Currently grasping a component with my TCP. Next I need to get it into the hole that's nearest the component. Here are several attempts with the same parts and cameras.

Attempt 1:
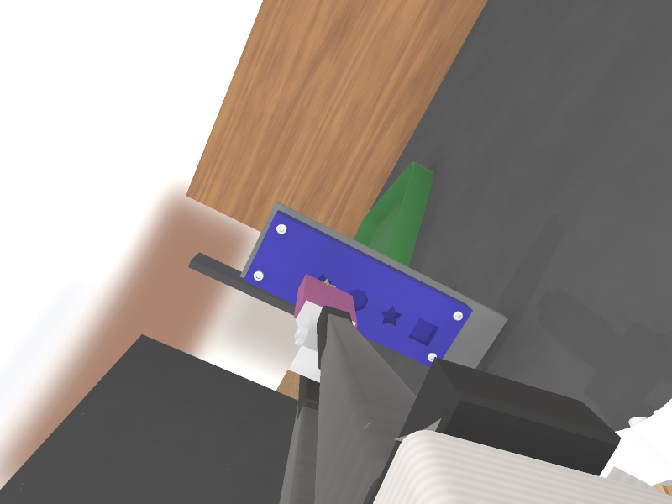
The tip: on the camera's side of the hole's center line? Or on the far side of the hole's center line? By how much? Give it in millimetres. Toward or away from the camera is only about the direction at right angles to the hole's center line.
camera's side, 1 mm

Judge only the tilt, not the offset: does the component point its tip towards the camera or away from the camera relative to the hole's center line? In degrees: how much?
towards, 4 degrees
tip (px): x=325, y=287
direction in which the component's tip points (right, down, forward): [-0.03, -0.31, 0.95]

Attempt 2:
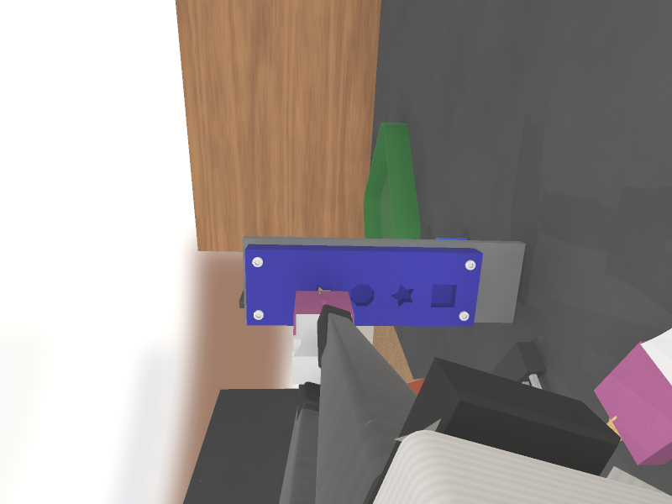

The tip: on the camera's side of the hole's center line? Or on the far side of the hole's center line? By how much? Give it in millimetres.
0 mm

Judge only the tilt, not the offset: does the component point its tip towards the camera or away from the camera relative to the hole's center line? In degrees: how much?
0 degrees
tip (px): x=321, y=295
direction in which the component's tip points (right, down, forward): [-0.06, -0.25, 0.97]

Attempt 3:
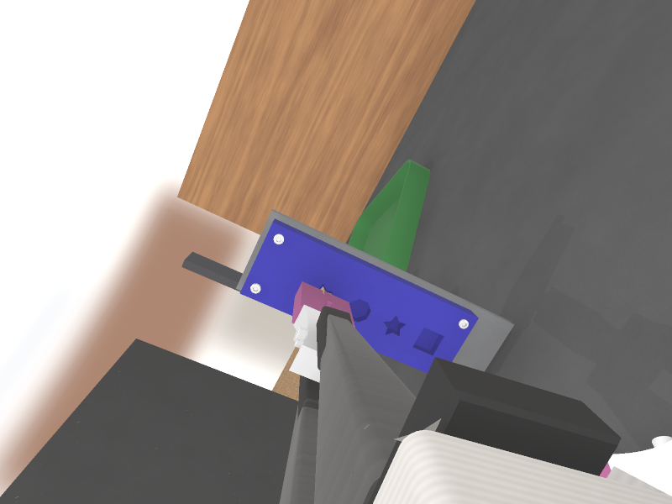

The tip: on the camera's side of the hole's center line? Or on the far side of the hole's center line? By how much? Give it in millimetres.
0 mm

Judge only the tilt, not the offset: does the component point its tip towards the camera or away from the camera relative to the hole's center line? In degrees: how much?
0 degrees
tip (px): x=321, y=295
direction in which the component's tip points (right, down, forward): [-0.06, -0.25, 0.97]
